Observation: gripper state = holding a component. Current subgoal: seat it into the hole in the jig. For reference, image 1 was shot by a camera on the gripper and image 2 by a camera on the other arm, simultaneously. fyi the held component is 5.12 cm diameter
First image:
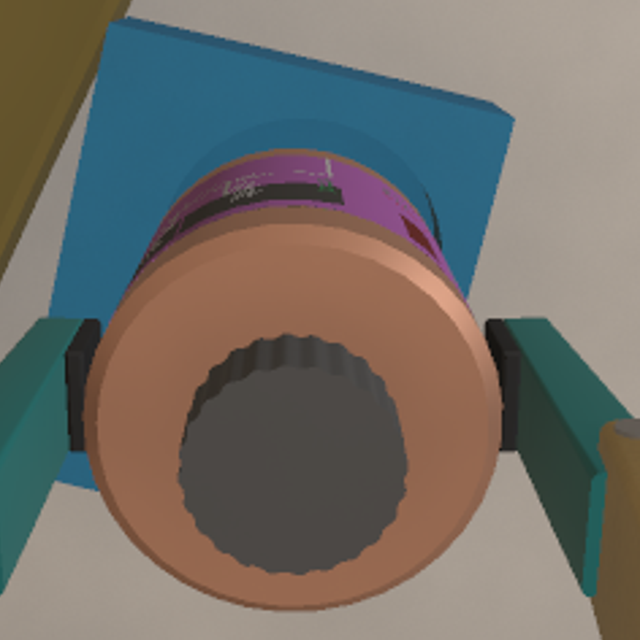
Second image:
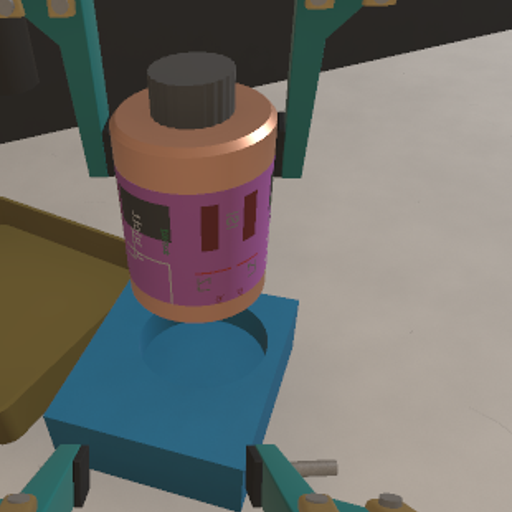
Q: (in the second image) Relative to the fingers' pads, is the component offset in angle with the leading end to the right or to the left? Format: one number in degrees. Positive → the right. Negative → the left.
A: 0
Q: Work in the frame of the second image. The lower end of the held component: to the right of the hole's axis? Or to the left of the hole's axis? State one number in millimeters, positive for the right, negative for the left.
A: -1
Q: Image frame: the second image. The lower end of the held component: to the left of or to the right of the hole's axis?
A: left
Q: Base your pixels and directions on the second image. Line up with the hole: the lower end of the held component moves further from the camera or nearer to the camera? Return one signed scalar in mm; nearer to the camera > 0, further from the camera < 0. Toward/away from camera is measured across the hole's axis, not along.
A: 1
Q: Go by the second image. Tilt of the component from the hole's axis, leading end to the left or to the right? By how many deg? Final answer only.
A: 0°
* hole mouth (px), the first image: [301, 258]
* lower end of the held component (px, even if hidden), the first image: [292, 295]
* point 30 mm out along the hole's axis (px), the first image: [302, 299]
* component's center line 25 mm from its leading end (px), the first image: [292, 338]
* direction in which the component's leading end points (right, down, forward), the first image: [0.00, -0.16, 0.99]
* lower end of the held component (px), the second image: [197, 281]
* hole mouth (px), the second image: [202, 339]
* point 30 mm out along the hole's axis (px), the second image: [201, 283]
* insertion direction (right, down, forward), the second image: [0.06, 0.67, 0.74]
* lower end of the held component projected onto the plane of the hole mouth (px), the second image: [199, 338]
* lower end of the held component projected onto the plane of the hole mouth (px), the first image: [292, 255]
